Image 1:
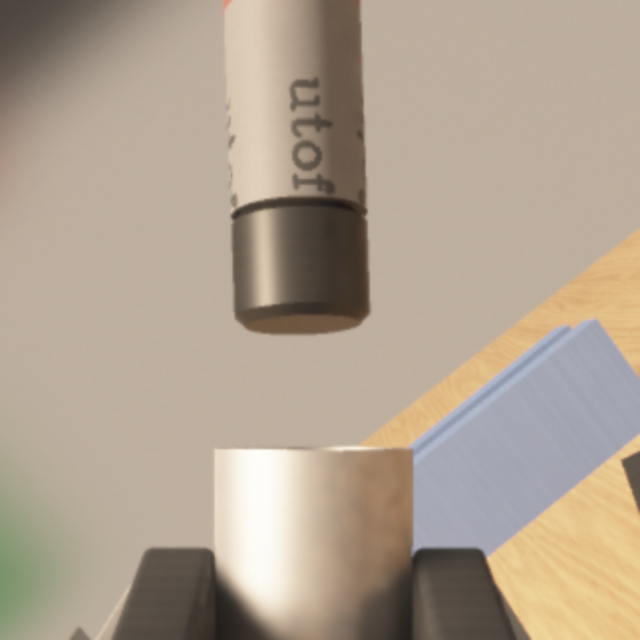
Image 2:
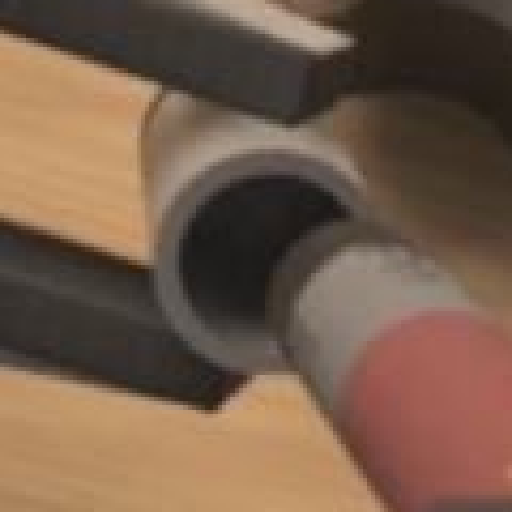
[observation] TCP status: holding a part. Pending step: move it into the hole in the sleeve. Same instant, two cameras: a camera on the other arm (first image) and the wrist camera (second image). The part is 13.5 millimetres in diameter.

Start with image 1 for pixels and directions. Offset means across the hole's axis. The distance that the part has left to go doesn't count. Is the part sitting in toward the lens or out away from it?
out
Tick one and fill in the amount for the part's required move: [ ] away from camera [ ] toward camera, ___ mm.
Toward camera, 5.0 mm
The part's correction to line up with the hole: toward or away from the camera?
Toward
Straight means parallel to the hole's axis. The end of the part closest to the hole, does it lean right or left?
It leans right.
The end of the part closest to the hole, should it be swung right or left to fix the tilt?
It should be swung left.
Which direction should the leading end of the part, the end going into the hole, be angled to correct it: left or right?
left
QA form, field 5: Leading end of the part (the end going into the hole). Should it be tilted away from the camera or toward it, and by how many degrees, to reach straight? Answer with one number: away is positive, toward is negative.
5°
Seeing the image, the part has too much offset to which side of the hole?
The left
